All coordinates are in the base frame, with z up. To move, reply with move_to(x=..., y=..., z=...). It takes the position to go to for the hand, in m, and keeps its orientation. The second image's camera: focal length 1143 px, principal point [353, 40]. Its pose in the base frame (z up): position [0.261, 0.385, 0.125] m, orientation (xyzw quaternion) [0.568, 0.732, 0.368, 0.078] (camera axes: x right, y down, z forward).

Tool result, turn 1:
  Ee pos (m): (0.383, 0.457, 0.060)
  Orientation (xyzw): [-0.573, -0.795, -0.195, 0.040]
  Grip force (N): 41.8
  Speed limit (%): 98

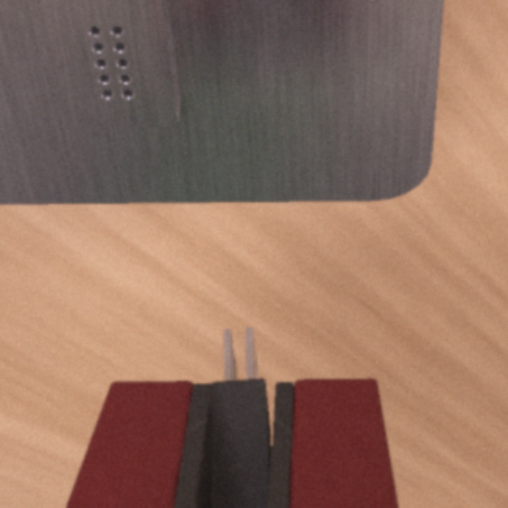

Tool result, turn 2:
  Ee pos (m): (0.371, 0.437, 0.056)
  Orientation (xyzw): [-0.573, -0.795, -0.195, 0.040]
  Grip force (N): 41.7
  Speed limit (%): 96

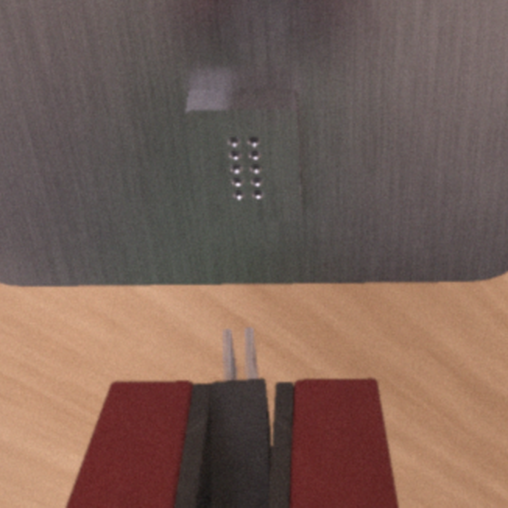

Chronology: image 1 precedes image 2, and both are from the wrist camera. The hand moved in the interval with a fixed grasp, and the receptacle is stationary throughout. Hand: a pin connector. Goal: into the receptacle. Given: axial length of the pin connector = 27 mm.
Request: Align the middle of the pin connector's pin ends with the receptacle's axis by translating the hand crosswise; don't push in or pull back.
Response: move_to(x=0.364, y=0.434, z=0.056)
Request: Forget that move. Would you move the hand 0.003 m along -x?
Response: move_to(x=0.368, y=0.437, z=0.056)
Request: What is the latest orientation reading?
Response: [-0.573, -0.795, -0.195, 0.040]
